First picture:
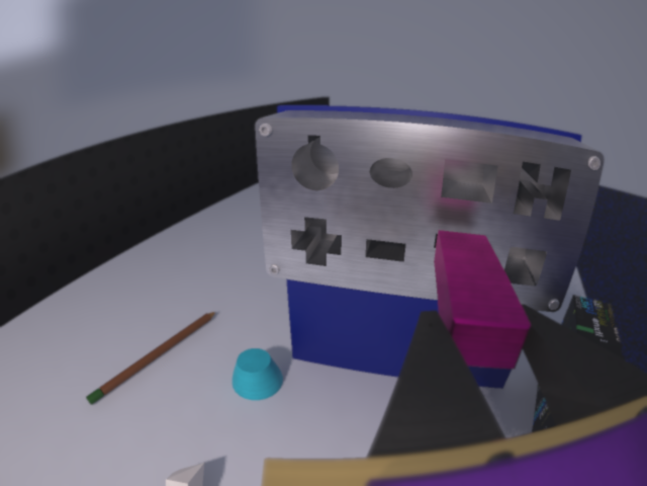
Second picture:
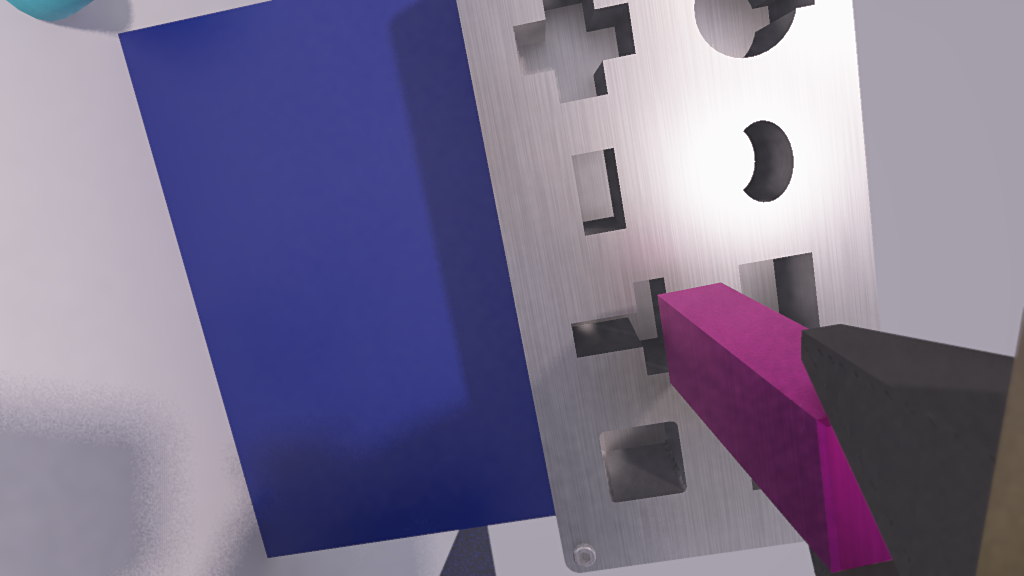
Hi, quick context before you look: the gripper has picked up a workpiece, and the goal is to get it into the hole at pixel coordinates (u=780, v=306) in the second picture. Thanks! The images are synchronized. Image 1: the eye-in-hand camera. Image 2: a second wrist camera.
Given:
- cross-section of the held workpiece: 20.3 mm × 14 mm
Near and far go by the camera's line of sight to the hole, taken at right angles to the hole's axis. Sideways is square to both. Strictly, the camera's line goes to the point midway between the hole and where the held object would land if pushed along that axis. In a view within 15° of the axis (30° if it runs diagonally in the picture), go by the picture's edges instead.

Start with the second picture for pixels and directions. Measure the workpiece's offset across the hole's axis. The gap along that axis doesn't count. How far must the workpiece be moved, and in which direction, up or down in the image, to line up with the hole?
2.2 mm up
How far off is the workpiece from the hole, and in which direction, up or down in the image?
2.2 mm down
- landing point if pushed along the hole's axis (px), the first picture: [456, 231]
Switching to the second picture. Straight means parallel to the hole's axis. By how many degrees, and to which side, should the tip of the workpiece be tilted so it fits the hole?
6.1° to the right
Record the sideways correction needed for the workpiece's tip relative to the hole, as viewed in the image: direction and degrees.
Right, 6.1°
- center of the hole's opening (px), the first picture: [469, 181]
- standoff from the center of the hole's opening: 1.67 cm
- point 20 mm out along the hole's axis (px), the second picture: [813, 327]
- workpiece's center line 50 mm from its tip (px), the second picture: [807, 425]
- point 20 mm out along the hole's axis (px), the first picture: [475, 196]
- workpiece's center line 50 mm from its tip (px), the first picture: [477, 309]
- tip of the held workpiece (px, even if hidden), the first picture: [459, 247]
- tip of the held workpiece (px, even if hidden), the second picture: [694, 332]
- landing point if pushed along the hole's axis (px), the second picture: [678, 313]
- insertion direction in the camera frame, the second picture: [0.04, -0.19, 0.98]
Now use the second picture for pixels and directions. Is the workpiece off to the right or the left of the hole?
It's off to the left.
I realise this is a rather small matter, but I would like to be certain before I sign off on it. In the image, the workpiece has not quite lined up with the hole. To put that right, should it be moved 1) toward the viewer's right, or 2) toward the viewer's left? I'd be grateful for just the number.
1
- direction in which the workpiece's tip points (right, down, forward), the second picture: [-0.06, -0.19, 0.98]
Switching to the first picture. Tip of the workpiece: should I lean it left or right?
Right.
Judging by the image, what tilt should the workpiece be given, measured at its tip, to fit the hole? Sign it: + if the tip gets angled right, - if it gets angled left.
3.4°
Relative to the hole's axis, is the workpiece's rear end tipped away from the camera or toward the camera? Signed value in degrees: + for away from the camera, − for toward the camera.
-5.1
